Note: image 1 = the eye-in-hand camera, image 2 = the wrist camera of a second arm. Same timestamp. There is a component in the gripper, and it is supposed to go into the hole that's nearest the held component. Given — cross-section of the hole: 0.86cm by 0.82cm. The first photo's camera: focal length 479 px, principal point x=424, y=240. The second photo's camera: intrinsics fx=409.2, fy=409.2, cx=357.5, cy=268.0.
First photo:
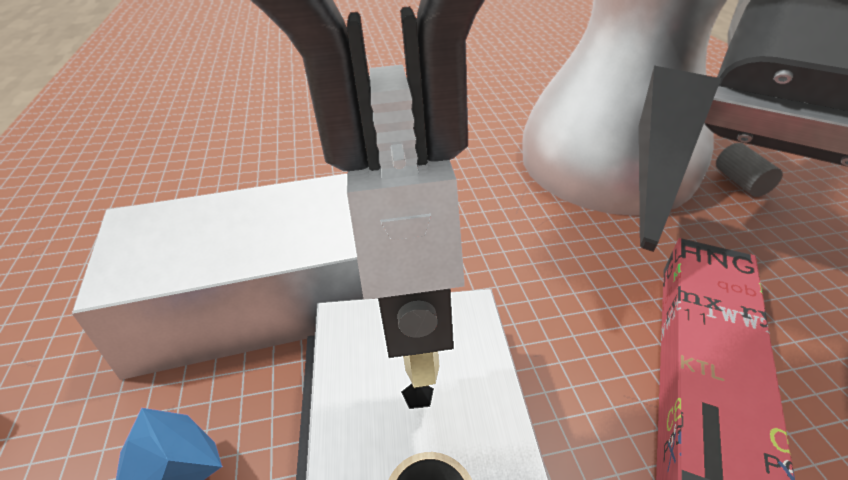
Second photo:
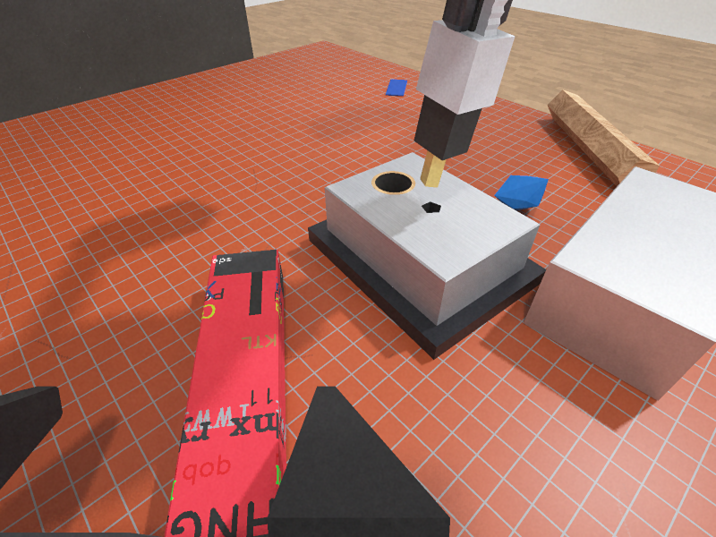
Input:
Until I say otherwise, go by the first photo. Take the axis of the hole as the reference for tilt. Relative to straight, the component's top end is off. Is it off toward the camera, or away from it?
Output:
away
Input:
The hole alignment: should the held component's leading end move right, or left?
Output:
Left
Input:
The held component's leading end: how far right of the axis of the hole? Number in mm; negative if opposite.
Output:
1
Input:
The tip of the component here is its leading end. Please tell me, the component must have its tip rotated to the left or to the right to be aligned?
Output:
To the left.
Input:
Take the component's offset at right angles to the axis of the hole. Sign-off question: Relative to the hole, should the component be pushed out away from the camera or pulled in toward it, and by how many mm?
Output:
Out away from the camera, 2 mm
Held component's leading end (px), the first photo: x=423, y=374
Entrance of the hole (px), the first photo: x=418, y=394
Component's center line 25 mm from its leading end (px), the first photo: x=413, y=295
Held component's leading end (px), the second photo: x=430, y=182
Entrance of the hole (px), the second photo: x=431, y=207
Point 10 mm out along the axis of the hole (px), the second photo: x=434, y=187
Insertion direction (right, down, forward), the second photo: [0.01, 0.72, 0.69]
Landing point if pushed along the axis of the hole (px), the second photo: x=426, y=206
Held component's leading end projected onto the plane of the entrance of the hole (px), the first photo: x=422, y=400
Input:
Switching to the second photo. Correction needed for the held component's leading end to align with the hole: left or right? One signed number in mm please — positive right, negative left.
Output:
2
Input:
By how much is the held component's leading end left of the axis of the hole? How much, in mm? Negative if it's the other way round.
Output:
2
